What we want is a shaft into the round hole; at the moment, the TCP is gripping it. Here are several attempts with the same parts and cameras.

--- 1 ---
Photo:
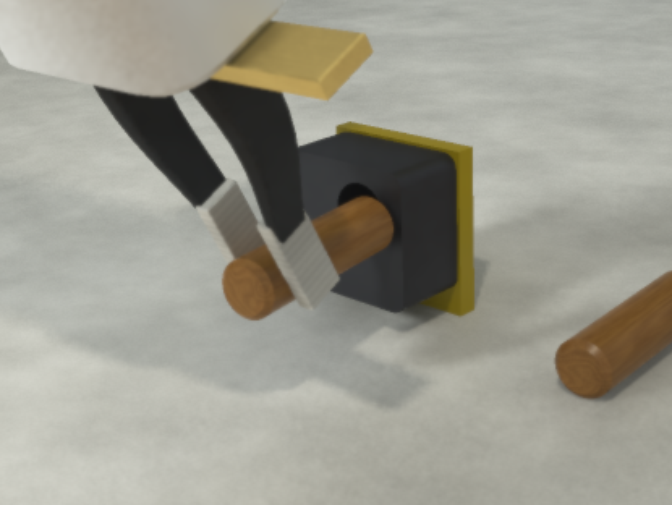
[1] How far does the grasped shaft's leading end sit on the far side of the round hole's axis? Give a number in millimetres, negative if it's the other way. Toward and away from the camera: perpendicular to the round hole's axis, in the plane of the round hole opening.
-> -5.7
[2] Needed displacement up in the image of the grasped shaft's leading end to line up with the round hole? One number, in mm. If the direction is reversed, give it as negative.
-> 4.1
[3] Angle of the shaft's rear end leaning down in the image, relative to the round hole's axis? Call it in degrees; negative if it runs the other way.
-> 4
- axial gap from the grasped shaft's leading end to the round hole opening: 2.5 mm

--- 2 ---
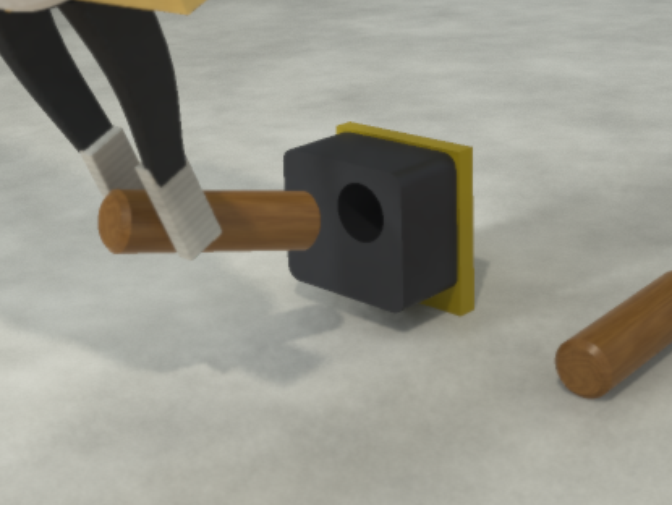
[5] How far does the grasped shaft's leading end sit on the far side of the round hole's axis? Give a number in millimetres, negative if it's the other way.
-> -5.3
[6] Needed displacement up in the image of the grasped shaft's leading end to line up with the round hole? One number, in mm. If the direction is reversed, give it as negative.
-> -3.7
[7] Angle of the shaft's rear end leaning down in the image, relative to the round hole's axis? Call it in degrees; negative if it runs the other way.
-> -16
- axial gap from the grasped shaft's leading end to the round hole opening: 27.1 mm

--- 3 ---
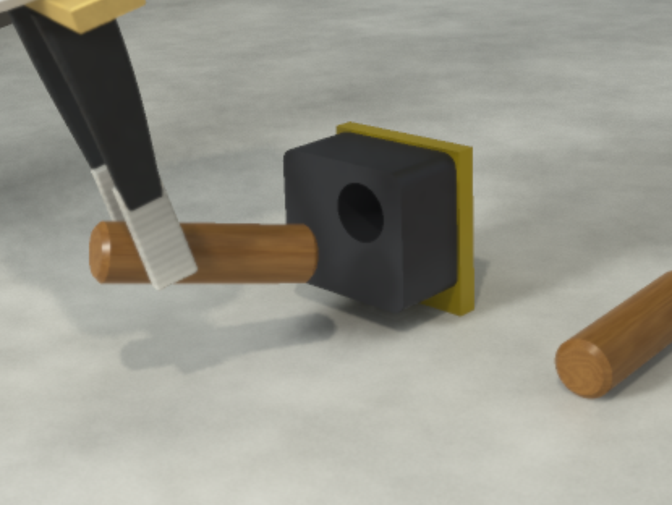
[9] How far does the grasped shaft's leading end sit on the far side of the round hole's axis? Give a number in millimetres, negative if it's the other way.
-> -0.3
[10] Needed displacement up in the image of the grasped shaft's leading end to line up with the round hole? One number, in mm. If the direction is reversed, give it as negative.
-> 6.0
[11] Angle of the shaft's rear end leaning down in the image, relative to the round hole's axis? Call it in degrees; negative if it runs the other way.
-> -20
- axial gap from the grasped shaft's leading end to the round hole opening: 27.1 mm
